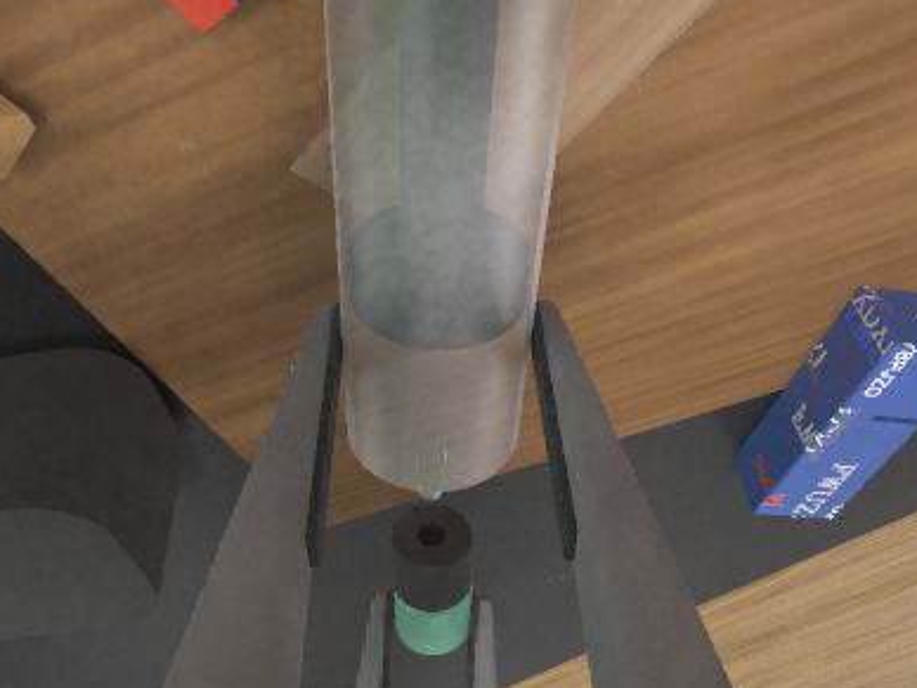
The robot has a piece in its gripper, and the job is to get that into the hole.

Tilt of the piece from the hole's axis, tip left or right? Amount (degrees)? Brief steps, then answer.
Tip at [430, 491]
50 mm back along its center line: [443, 165]
If it were straight, that would be at [423, 156]
The difference has a component of 19.5 px right
At about 9.93 px/mm, that's 19.5 / 9.93 = 2.0 mm
Its rear end leans asin(2.0 / 50) = 2° that way, so its tip points left
Final answer: left, 2°

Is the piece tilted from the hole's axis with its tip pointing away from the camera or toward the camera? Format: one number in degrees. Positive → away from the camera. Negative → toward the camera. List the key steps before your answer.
If it were straight, the piece would be seen about 42° from end-on
It's seen about 40° from end-on
Its rear end leans 42 - 40 = 2° toward the camera, so its tip points away from the camera
Final answer: 2

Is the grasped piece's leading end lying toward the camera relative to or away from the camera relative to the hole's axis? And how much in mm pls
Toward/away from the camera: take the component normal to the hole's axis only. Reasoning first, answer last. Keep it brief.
Tip at [430, 491], hole at [431, 534]
Gap along the axis ≈ 14.6 mm
Pushed straight in, it lands at [431, 557]
Its miss has a component of 22.9 px toward the camera
Scale that way ≈ 5.29 px/mm
Offset = 22.9 / 5.29 = 4.3 mm
Final answer: toward, 4.3 mm
